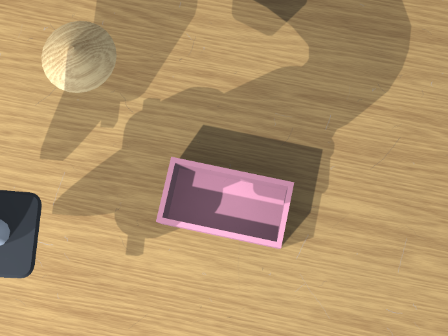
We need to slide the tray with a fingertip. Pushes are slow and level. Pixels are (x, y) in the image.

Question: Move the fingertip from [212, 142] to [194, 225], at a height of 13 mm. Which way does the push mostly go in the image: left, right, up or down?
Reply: down

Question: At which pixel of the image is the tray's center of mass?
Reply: [226, 204]

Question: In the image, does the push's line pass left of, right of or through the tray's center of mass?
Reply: Left of it

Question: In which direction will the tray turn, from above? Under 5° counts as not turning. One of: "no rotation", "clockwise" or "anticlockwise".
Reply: anticlockwise
